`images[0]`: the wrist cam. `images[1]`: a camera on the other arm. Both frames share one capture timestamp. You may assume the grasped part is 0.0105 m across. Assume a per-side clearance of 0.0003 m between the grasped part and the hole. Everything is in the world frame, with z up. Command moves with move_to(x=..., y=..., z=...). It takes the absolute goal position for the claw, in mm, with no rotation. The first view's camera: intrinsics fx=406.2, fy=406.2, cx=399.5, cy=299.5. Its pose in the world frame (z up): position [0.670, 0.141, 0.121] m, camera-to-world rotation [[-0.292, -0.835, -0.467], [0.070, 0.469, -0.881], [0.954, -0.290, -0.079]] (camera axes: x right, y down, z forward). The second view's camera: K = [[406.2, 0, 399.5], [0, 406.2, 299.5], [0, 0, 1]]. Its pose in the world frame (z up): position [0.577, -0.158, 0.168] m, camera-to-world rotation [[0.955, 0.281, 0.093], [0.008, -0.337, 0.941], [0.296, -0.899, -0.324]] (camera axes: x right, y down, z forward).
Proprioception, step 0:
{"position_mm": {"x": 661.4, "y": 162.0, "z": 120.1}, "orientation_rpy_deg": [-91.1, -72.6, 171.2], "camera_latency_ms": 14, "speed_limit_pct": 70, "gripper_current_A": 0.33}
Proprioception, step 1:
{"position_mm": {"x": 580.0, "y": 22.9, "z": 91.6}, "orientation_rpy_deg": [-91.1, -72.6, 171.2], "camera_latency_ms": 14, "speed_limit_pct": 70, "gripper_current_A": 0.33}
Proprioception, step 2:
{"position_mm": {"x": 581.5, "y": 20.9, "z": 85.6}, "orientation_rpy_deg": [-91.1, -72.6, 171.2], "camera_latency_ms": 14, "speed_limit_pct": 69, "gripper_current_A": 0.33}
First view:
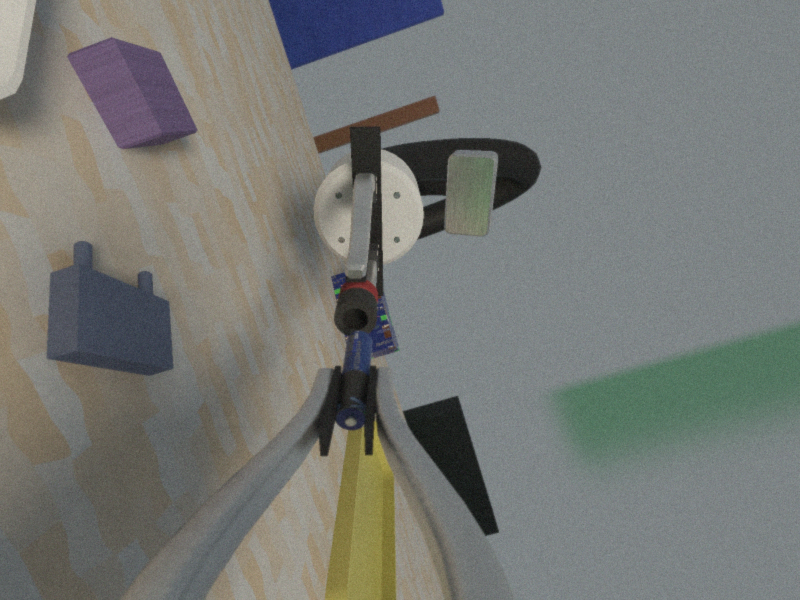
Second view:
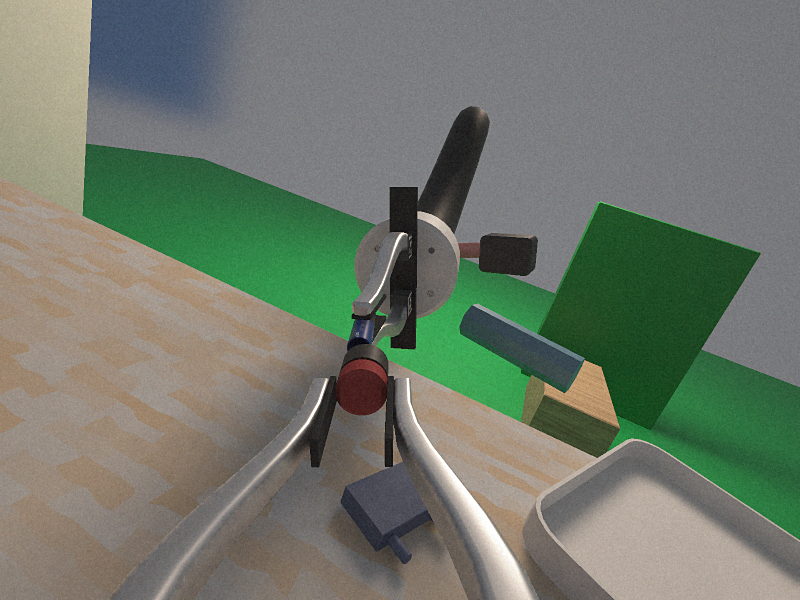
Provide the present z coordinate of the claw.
85.6
